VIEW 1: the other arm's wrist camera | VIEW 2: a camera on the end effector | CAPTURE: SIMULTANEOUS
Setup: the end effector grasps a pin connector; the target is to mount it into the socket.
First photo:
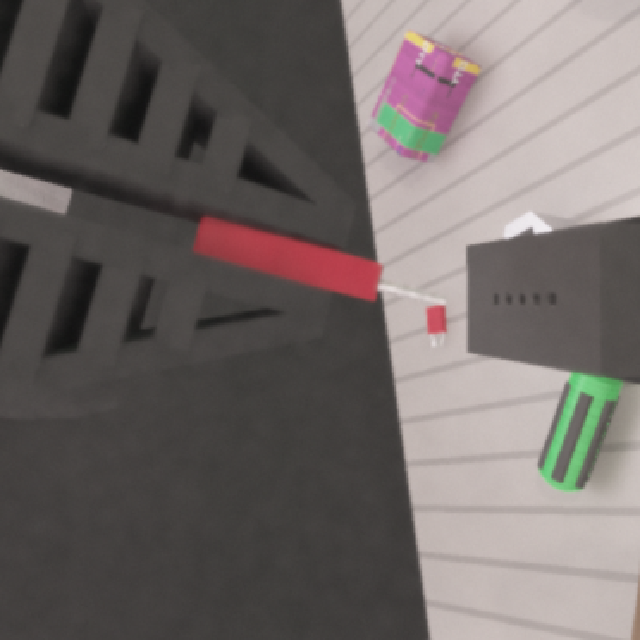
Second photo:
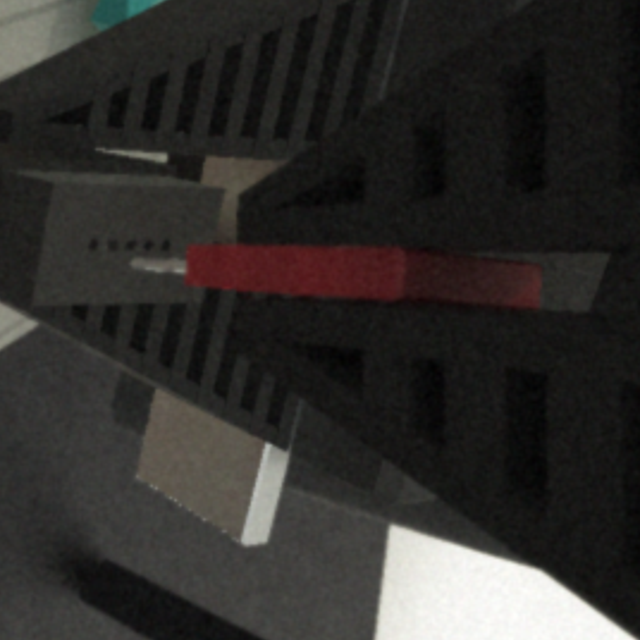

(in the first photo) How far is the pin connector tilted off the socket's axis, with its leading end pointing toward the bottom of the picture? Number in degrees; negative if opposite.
13
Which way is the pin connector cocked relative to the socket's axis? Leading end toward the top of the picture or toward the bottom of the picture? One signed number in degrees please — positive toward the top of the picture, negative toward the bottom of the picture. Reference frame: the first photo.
-13
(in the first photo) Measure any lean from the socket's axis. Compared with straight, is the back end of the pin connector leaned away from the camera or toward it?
Away from the camera
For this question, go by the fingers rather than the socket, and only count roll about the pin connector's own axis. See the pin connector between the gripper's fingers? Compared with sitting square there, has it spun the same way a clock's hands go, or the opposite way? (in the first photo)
It has spun the same way as a clock's hands, by 3°.
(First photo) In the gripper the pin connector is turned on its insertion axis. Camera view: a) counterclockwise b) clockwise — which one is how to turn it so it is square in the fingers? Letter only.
a
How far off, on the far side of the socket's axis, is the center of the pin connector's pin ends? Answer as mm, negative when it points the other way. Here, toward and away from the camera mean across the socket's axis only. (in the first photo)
4
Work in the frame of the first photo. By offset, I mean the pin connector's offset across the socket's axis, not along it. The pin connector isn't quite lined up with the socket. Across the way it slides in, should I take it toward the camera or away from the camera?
toward
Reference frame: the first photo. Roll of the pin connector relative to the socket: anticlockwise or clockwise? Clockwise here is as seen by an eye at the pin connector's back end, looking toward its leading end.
clockwise
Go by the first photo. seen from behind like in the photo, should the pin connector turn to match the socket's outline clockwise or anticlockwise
anticlockwise
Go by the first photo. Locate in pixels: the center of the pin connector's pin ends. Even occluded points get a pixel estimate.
(425, 297)
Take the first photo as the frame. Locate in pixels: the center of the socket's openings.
(521, 299)
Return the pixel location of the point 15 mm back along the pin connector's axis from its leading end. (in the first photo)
(291, 262)
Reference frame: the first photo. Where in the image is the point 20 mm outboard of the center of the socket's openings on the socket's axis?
(340, 298)
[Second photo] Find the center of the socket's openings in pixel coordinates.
(131, 245)
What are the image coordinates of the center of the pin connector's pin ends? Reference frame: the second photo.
(177, 267)
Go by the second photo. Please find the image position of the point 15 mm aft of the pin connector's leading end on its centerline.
(331, 274)
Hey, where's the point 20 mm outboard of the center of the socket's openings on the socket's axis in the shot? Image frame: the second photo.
(310, 301)
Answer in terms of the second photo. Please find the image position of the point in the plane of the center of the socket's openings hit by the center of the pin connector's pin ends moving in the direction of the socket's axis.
(105, 244)
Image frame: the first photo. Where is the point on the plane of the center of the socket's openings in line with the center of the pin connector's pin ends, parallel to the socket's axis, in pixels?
(502, 297)
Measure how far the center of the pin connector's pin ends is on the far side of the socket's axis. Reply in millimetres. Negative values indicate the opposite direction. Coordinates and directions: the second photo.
-4
